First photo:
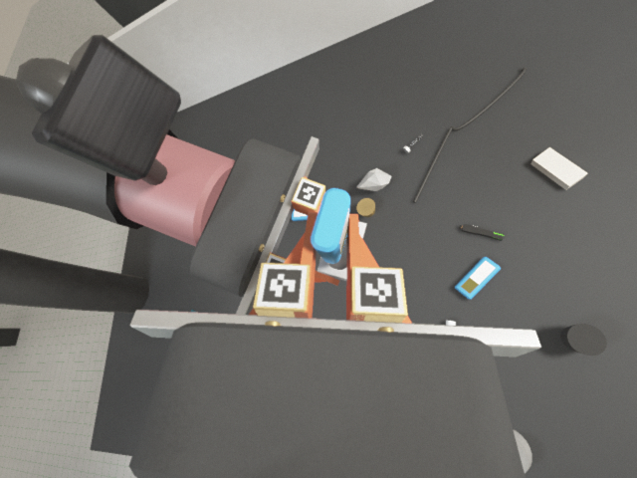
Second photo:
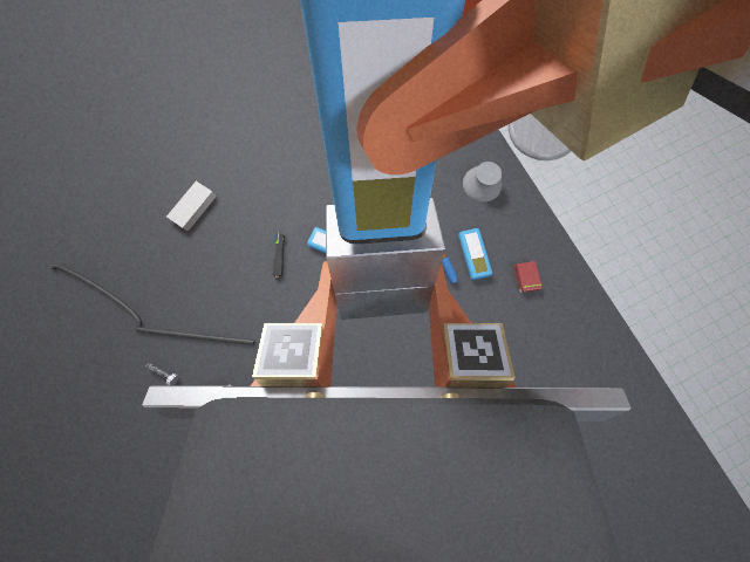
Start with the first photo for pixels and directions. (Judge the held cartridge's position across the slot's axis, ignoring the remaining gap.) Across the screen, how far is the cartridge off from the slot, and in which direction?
4 mm to the left
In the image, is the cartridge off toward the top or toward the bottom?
Top
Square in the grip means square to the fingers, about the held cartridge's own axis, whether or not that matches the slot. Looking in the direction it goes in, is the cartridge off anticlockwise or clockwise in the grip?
clockwise
